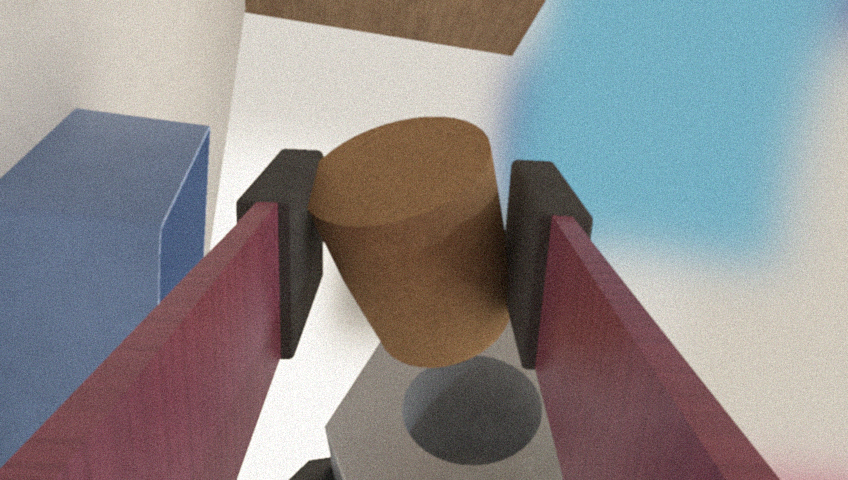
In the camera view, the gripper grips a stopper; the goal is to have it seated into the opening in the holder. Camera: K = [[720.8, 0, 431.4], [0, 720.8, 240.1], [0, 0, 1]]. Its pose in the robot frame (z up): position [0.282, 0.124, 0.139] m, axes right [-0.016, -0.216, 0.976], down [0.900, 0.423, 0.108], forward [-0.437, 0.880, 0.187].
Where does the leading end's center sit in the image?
(444, 316)
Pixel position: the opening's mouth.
(471, 406)
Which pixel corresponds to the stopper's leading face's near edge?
(444, 366)
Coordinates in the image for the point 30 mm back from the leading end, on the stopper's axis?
(403, 191)
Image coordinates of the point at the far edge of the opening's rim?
(469, 355)
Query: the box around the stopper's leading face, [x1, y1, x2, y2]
[379, 271, 510, 367]
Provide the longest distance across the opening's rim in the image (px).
140 px
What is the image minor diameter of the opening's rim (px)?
109 px
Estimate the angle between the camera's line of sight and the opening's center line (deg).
40°
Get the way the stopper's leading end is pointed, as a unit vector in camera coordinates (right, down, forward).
[0.24, 0.77, 0.59]
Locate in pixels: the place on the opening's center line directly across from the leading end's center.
(470, 307)
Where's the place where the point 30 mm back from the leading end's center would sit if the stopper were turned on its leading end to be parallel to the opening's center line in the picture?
(438, 186)
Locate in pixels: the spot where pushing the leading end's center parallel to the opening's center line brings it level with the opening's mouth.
(448, 415)
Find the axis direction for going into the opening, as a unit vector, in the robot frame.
[0.46, 0.86, 0.24]
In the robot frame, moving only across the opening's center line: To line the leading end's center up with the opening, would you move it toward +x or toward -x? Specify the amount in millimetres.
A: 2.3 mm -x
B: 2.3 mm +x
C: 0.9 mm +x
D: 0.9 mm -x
A
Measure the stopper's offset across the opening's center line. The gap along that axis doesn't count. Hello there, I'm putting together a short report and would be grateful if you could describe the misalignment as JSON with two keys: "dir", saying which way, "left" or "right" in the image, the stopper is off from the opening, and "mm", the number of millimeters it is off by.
{"dir": "left", "mm": 5.2}
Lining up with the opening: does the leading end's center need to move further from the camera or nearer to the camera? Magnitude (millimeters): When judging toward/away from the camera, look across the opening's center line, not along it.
Further, 2.4 mm
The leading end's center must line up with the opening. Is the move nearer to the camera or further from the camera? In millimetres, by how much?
Further, 2.4 mm
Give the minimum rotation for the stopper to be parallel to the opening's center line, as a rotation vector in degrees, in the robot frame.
[-10, 5, 1]
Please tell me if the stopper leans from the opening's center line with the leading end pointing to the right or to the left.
Right
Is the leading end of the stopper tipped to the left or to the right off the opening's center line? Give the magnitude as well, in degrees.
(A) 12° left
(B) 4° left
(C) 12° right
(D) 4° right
C
